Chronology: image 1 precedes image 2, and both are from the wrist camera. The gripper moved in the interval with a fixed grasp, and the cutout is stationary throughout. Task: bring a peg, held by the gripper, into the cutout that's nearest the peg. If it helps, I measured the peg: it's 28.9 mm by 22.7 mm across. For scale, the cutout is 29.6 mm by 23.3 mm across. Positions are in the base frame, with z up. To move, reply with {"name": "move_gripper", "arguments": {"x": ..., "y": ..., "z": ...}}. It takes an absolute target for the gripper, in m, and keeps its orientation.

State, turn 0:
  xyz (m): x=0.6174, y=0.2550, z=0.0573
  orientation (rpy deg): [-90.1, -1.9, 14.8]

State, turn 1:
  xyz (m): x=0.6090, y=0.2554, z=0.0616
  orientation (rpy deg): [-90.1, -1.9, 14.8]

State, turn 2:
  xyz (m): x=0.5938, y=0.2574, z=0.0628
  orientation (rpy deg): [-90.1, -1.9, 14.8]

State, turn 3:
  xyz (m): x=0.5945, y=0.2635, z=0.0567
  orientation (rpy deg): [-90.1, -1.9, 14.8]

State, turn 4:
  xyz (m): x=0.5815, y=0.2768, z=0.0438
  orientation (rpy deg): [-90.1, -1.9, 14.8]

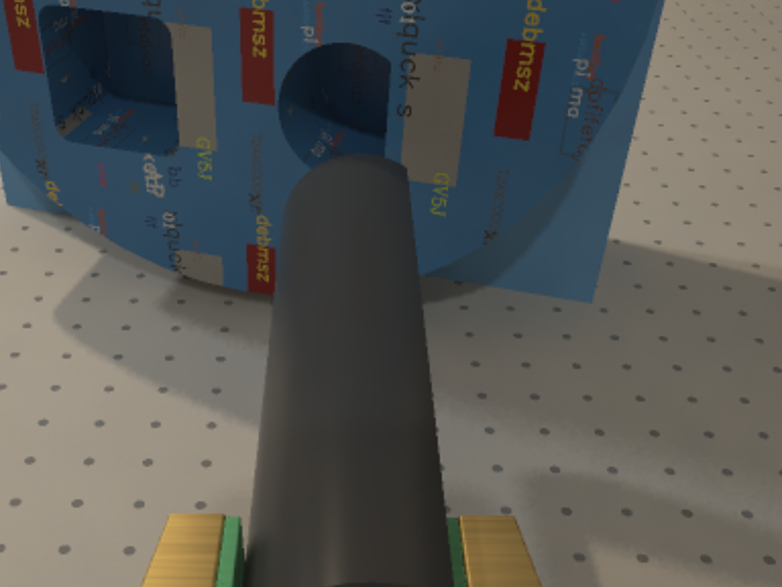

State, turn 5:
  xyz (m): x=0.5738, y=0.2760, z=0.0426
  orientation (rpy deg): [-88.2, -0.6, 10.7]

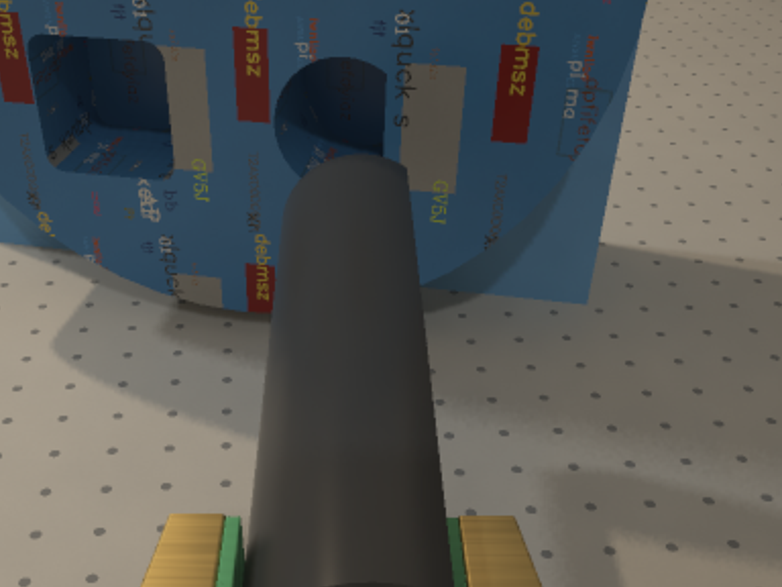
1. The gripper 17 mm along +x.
{"name": "move_gripper", "arguments": {"x": 0.5908, "y": 0.2760, "z": 0.0426}}

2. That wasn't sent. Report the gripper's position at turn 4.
x=0.5815, y=0.2768, z=0.0438

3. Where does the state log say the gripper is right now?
x=0.5738, y=0.2760, z=0.0426
